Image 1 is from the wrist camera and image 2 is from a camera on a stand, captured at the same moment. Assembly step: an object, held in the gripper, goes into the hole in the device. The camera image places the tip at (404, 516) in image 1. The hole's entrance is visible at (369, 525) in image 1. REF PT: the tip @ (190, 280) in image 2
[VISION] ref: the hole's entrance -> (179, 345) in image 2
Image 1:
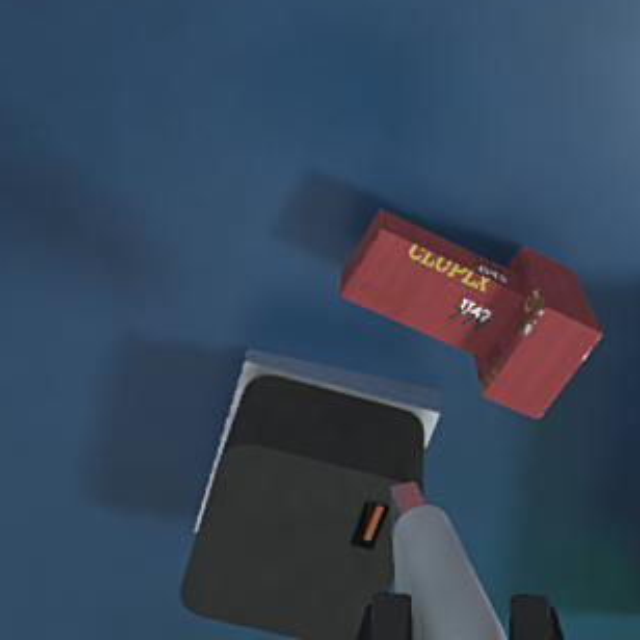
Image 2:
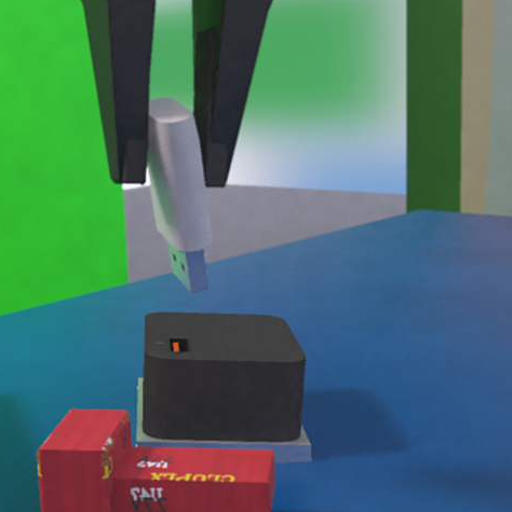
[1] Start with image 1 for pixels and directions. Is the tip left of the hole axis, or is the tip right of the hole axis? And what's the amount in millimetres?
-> 6.3 mm right

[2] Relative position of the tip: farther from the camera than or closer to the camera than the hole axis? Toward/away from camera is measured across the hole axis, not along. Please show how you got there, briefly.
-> Image 1: tip at (404, 516), hole at (369, 525)
Image 2: tip at (190, 280), hole at (179, 345)
Let g be the gap along the axis, d the offset away from image 1's camera, and s the offset to the right in image 1
s ≈ 6.3 mm
In image 1 it looks -1.7 mm out along the axis: 0.72 g + 0.69 d - 0.02 s = -1.7
In image 2 it looks 15.3 mm out along the axis: 0.96 g + 0.27 d - 0.08 s = 15.3
Solving: g = 24.2 mm, d = -27.5 mm
Answer: closer

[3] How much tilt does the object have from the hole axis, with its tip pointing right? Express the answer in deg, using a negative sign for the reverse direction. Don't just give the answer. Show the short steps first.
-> Tip at (404, 516)
20 mm back along its center line: (435, 594)
If it were straight, that would be at (399, 626)
The difference has a component of 34.2 px right
At about 6.93 px/mm, that's 34.2 / 6.93 = 4.9 mm
Its tail end leans asin(4.9 / 20) = 14° that way, so its tip points left
Answer: -14

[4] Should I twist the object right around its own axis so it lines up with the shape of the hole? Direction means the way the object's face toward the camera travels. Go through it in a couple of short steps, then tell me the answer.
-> Across its tip, its midline runs from (391, 519) to (417, 514)
Matched to the hole, that would run from (391, 515) to (416, 518)
So it's rolled about 19° left
Answer: yes

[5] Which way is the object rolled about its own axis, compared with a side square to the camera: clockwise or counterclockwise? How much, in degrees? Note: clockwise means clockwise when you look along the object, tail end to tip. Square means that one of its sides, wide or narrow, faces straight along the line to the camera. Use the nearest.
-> 17° clockwise

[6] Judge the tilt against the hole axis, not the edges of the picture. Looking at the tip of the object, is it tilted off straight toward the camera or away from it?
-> Away

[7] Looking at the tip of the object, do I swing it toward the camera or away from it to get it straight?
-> Toward
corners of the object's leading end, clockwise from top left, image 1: (389, 485), (415, 480), (418, 546), (392, 552)
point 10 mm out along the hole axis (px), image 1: (365, 566)
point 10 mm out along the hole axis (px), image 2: (180, 309)
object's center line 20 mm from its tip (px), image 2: (179, 204)
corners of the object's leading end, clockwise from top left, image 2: (172, 272), (189, 267), (209, 288), (191, 294)
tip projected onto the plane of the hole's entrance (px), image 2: (186, 378)
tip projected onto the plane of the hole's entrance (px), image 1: (408, 418)

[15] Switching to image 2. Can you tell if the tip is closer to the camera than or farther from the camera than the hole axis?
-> closer

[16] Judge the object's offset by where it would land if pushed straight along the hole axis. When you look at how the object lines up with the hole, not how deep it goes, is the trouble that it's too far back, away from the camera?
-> No
